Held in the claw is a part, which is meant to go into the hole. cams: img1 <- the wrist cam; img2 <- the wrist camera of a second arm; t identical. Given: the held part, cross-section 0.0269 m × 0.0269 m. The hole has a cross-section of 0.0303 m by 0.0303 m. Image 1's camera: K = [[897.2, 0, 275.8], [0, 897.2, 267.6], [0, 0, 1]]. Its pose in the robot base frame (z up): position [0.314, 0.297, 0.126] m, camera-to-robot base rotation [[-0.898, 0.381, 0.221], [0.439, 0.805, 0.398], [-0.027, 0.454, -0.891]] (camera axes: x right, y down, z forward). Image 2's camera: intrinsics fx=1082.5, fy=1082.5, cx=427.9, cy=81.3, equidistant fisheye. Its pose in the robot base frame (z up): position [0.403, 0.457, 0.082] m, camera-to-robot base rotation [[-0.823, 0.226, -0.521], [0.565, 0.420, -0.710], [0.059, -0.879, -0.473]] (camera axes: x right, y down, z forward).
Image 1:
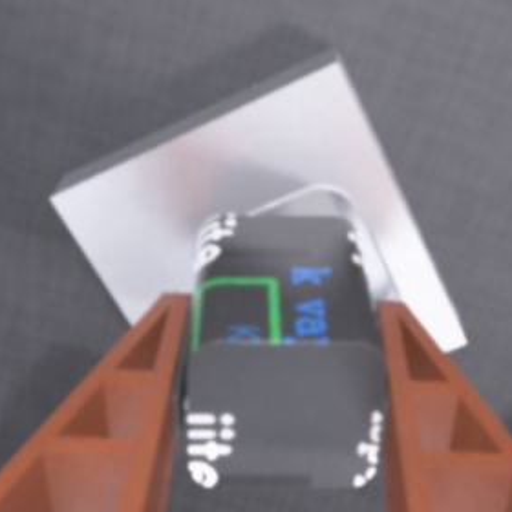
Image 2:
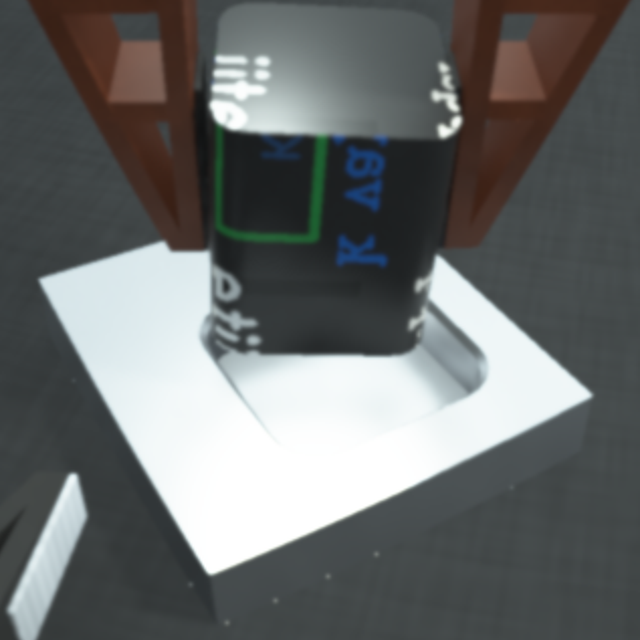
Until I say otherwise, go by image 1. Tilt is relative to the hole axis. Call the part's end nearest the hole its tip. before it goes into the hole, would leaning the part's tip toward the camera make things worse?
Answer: yes
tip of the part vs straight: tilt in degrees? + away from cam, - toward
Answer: -5.3°
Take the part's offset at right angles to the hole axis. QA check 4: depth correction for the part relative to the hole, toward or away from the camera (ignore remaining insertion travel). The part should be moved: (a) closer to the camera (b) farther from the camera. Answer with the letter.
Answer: b
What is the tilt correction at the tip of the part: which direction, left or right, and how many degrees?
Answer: Right, 3.2°
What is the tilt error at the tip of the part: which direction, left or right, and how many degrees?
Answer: Left, 3.2°
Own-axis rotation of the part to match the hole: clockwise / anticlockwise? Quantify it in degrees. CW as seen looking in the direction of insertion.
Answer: Anticlockwise, 27.7 deg
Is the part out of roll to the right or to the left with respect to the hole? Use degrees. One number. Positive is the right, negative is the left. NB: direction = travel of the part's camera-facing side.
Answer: 27.7
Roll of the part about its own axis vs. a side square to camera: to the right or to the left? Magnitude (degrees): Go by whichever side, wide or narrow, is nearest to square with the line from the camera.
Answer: Right, 4.1 deg
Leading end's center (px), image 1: (278, 284)
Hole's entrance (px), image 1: (297, 283)
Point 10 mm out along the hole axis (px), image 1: (297, 311)
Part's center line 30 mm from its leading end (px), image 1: (284, 400)
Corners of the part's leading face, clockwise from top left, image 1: (197, 214), (362, 216), (350, 347), (200, 346)
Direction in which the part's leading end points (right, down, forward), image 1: [-0.03, -0.54, 0.84]
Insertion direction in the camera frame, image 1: [0.03, -0.45, 0.89]
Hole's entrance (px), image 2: (341, 348)
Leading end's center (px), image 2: (314, 281)
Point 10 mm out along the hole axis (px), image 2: (342, 291)
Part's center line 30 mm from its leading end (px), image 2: (330, 93)
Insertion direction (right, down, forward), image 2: [-0.06, 0.88, 0.47]
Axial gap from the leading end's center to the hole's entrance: 8 mm
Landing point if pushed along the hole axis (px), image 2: (314, 328)
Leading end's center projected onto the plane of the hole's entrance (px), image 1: (279, 262)
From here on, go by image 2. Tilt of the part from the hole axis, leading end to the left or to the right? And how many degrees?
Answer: Left, 3.5 deg
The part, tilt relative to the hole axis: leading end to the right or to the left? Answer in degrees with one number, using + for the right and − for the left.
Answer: -3.5
